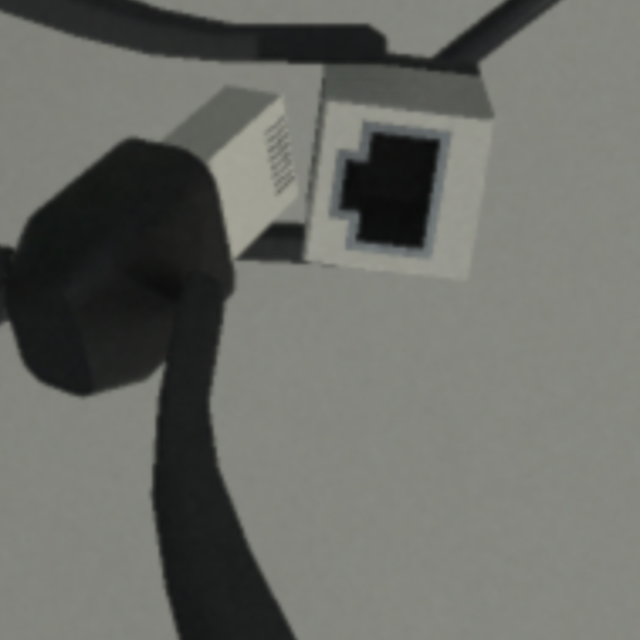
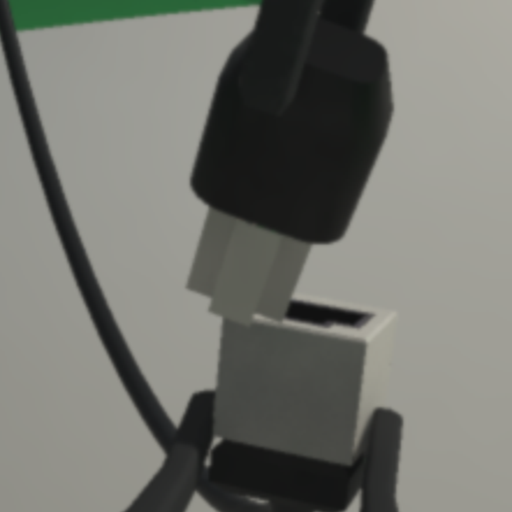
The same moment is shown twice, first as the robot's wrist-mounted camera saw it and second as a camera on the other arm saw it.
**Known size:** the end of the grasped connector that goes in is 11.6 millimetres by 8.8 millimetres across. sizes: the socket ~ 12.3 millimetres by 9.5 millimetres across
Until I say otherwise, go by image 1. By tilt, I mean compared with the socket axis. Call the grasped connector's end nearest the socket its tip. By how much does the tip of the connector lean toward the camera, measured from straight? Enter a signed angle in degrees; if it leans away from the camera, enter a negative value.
18°

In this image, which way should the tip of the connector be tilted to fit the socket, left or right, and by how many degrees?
Left, 30 degrees

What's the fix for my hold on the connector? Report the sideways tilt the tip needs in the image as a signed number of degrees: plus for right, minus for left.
-30°

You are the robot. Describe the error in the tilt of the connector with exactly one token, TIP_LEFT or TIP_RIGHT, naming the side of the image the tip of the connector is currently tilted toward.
TIP_RIGHT

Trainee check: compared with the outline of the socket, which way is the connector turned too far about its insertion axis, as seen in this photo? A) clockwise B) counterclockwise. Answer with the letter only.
B

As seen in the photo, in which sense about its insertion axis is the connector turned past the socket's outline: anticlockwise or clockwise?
anticlockwise

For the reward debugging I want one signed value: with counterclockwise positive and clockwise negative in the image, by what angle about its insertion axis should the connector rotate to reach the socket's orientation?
-11°

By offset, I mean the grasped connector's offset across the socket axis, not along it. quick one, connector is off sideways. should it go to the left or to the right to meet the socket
to the right

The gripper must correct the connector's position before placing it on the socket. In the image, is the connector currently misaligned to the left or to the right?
To the left

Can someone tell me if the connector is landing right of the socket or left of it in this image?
It's landing left of it.

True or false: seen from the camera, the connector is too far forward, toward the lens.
True

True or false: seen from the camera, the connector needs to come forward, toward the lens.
False

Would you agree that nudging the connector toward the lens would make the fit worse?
Yes
